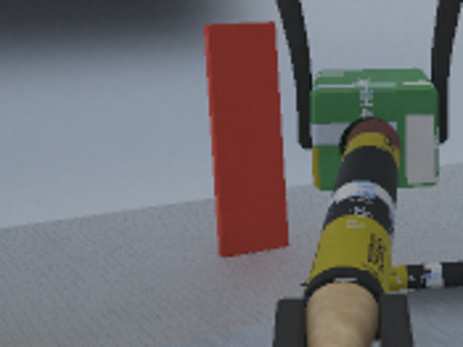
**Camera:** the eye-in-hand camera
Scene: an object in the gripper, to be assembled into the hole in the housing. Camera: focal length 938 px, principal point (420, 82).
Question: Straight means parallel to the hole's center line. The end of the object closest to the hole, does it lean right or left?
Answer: It leans right.
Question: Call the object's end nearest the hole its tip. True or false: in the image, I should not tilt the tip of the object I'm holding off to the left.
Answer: False
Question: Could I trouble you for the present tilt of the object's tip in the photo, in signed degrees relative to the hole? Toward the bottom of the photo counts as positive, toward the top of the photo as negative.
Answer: -5°
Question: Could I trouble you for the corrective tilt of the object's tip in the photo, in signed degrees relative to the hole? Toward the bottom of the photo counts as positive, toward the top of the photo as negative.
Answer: +5°
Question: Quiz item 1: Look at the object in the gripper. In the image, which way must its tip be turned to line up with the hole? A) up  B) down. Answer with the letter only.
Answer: B
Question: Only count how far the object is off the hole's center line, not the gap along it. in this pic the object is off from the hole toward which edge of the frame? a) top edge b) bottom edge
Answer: a
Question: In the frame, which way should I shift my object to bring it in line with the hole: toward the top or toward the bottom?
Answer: bottom
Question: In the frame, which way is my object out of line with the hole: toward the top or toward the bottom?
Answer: top
